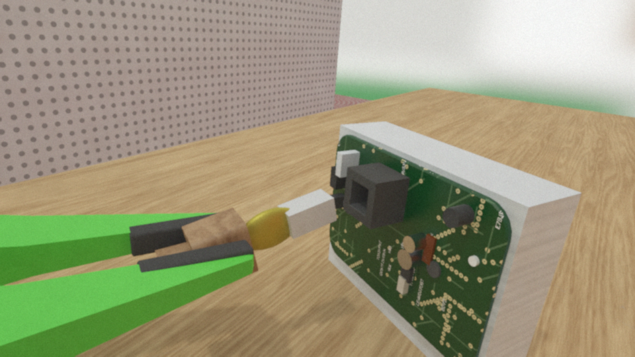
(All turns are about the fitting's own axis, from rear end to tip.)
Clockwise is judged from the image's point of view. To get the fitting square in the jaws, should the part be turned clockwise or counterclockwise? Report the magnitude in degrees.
counterclockwise, 1.3°
